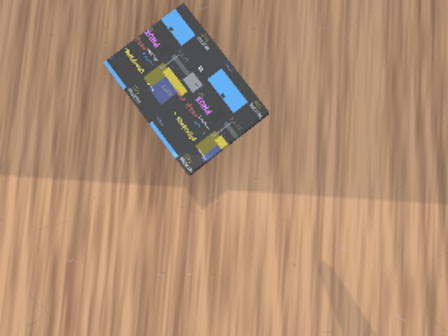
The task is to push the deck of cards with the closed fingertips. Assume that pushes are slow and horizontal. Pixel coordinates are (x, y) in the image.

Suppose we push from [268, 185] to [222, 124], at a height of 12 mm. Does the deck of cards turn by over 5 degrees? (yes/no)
no
